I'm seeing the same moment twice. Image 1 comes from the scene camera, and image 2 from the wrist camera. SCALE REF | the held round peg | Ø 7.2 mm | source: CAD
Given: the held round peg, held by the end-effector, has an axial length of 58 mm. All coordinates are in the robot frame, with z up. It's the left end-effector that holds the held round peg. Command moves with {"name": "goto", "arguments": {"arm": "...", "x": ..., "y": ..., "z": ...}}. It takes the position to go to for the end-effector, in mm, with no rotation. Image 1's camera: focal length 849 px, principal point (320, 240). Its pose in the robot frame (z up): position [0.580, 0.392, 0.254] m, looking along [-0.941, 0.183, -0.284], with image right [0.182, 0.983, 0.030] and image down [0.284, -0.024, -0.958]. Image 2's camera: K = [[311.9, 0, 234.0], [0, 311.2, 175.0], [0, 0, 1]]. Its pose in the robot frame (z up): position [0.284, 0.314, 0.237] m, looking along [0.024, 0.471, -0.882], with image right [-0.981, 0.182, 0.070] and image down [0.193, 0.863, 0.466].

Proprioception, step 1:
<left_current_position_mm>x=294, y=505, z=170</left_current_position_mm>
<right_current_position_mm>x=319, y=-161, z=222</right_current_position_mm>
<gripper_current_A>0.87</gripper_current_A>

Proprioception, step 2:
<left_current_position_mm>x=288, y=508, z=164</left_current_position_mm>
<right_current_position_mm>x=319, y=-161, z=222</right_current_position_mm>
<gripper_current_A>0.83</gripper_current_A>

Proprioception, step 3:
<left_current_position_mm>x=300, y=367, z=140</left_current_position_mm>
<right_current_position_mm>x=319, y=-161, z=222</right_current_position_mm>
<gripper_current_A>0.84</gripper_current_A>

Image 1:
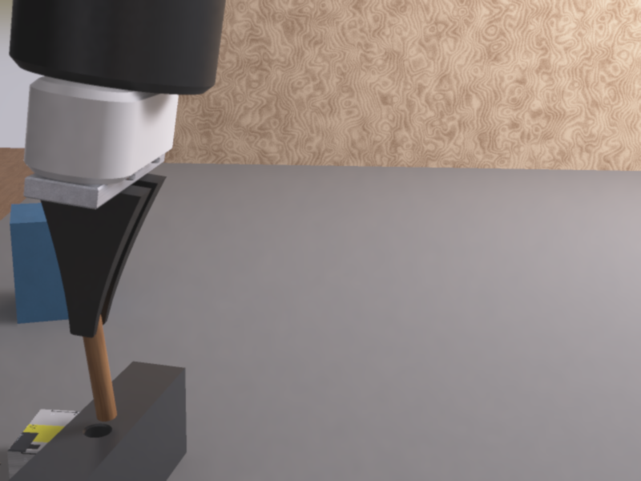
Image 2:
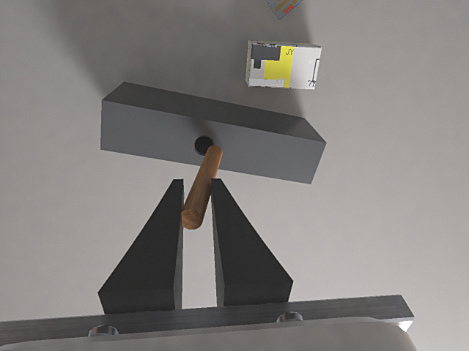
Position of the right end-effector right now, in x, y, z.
x=319, y=-161, z=222
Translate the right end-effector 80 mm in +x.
{"name": "goto", "arguments": {"arm": "right", "x": 399, "y": -161, "z": 222}}
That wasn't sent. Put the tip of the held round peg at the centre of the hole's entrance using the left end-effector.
{"name": "goto", "arguments": {"arm": "left", "x": 304, "y": 364, "z": 137}}
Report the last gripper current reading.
0.84 A
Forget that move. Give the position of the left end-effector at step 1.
x=294, y=505, z=170
